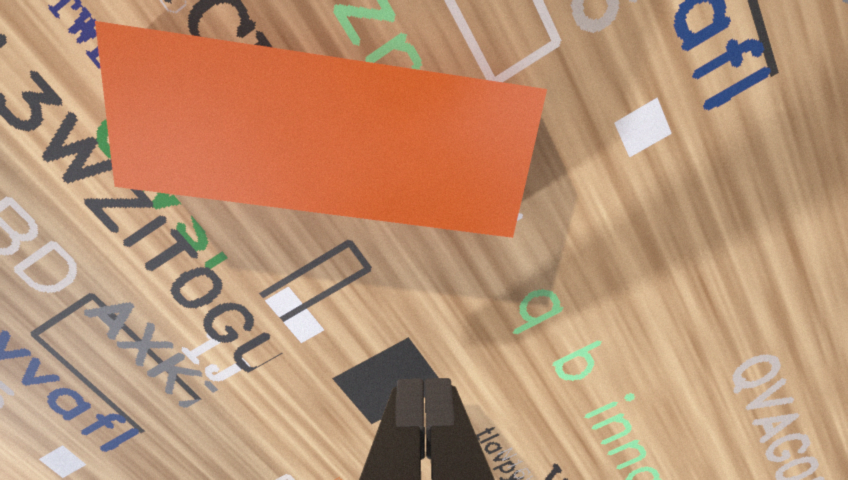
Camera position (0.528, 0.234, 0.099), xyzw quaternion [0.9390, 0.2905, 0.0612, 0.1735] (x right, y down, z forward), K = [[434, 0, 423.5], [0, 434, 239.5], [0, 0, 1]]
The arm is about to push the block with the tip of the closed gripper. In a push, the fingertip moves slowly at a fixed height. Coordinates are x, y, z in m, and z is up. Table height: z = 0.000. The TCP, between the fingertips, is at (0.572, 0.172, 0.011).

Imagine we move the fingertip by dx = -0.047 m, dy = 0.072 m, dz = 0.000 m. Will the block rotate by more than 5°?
Yes

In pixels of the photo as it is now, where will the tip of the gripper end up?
(432, 14)

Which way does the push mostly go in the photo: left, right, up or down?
up

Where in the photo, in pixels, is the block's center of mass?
(331, 134)

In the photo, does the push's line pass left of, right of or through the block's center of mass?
Right of it

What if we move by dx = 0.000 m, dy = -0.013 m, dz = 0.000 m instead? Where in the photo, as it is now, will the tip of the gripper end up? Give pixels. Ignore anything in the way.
(397, 425)

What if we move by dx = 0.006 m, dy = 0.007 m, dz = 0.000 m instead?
(460, 384)

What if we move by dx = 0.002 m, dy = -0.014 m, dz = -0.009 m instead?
(402, 408)

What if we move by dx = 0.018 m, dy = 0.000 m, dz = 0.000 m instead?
(482, 424)
